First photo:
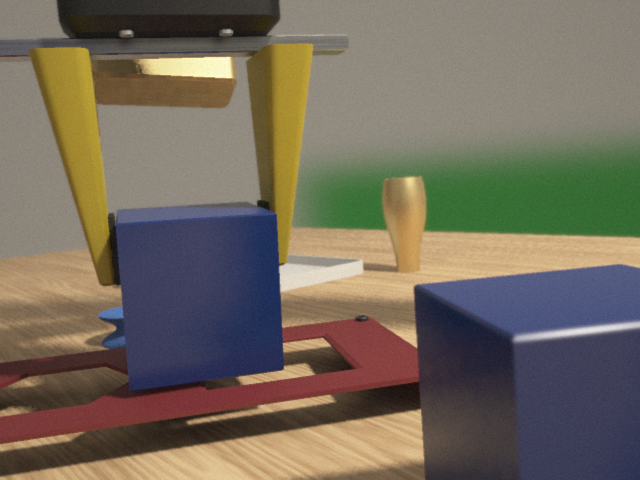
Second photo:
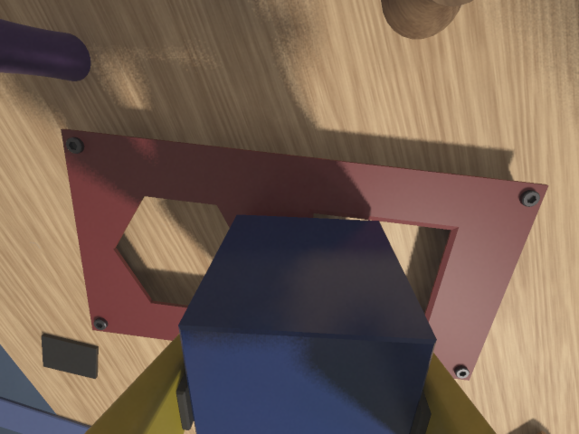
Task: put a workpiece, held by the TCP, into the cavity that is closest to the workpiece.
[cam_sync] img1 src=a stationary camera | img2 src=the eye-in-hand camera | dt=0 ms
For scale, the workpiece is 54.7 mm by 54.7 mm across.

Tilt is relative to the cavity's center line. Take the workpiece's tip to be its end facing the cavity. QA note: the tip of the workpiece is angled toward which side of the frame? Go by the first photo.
Left
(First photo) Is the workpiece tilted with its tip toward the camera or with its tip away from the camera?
It's tilted 3° with its tip away from the camera.
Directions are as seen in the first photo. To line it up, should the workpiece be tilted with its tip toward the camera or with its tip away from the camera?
Tilt it 3° with its tip toward the camera.
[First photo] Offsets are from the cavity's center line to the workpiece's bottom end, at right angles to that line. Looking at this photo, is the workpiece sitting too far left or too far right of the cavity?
It's sitting too far left.
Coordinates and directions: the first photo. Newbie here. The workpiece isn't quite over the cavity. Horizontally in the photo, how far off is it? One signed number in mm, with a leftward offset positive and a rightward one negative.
+28.2 mm
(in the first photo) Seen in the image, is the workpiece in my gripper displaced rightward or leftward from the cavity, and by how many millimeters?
Leftward, 28.2 mm
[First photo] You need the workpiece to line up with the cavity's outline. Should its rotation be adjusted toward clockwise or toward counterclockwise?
It should be adjusted toward clockwise.
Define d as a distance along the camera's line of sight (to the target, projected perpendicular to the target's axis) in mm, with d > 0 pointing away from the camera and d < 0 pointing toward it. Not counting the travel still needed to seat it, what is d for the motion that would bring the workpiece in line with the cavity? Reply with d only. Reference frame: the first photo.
1.0
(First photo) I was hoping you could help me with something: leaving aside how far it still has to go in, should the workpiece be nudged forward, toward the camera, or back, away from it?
back
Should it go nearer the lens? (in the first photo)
No
